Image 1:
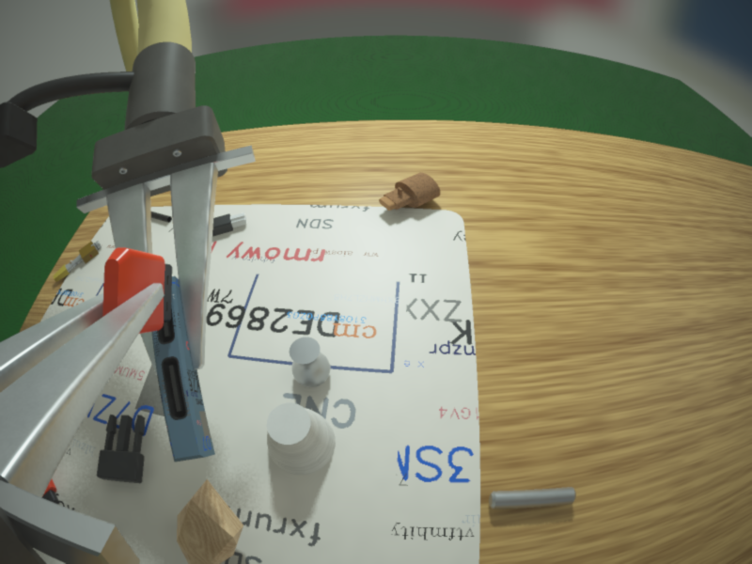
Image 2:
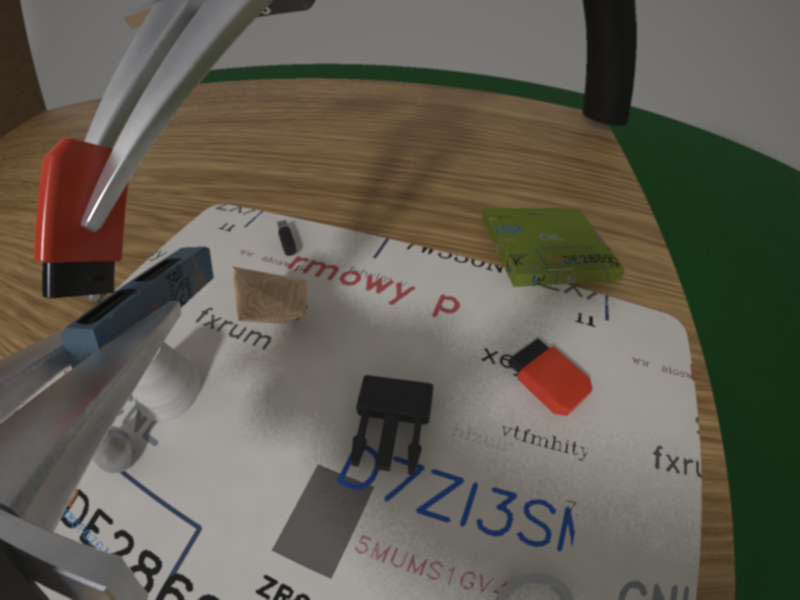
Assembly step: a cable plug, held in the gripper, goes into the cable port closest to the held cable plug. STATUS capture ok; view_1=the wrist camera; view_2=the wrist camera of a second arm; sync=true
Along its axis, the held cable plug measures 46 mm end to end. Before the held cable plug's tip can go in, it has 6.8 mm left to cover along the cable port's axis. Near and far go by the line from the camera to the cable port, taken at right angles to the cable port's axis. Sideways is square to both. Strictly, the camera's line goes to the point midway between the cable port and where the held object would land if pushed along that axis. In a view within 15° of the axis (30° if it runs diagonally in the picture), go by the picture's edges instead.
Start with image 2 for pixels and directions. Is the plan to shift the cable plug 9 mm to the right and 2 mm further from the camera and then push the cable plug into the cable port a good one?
No. Swing the cable plug's back end 15 degrees to the left and 9 degrees nearer to the camera, pivoting on its tip. Twist it 16 degrees anticlockwise, as seen from its back end. Then make that move, and slide it straight in.
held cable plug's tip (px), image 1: (165, 292)
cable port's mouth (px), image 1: (163, 314)
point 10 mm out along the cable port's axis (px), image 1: (154, 308)
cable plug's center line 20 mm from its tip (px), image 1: (144, 292)
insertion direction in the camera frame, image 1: [-0.08, 0.34, 0.94]
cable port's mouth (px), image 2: (108, 305)
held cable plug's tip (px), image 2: (79, 294)
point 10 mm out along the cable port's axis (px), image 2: (101, 276)
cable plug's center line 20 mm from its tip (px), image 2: (81, 230)
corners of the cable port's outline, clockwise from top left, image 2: (75, 323), (121, 289), (137, 289), (92, 323)
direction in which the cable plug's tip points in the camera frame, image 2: [-0.08, 0.99, 0.10]
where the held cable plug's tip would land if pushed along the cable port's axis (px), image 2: (84, 314)
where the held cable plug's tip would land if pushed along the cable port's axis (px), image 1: (171, 297)
